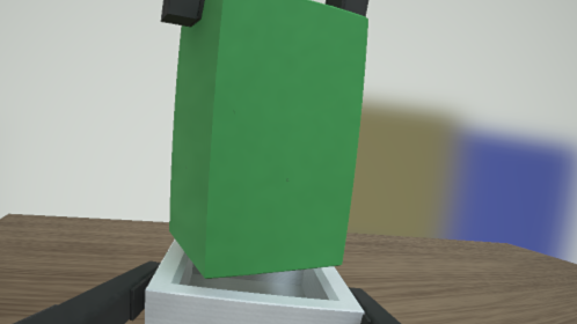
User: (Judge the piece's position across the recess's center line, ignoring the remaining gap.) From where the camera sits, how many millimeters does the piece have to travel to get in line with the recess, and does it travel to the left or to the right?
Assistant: 2.6 mm, to the right

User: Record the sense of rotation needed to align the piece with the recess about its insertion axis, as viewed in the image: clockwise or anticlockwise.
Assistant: clockwise

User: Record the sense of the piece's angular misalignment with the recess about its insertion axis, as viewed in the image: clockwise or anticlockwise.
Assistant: anticlockwise

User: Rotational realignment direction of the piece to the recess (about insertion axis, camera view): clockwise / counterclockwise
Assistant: clockwise

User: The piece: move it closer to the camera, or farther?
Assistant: Farther

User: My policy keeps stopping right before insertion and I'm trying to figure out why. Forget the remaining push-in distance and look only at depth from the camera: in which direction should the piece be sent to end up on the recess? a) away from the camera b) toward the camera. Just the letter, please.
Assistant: a

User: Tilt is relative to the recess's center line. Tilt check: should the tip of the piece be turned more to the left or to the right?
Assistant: left

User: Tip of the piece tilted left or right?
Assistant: Right

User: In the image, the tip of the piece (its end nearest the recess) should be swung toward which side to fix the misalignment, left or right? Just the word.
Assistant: left
